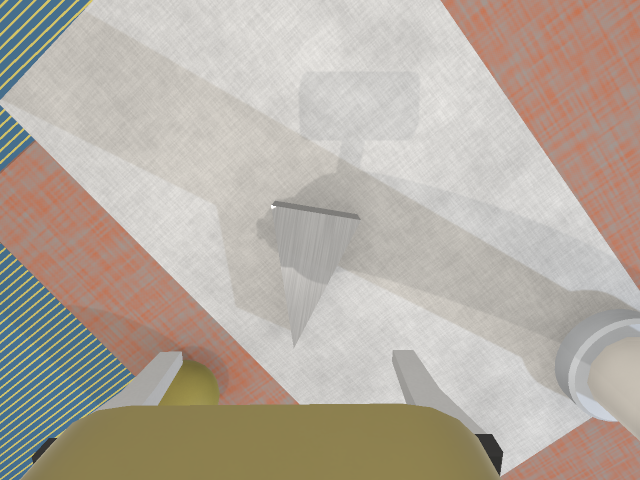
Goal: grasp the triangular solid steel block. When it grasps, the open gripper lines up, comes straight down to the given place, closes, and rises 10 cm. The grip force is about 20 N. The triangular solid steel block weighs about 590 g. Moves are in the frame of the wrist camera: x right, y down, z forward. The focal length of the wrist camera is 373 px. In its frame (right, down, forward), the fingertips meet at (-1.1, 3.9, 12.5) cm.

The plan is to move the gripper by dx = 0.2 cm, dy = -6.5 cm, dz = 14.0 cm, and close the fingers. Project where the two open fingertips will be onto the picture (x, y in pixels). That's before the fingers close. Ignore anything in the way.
(258, 203) and (356, 203)

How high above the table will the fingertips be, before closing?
0.9 cm

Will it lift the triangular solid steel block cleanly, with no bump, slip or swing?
No.

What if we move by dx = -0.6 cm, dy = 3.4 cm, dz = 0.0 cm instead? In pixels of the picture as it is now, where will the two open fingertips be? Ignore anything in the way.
(164, 459) and (374, 457)

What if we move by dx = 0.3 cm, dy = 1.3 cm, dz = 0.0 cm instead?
(191, 397) and (401, 395)
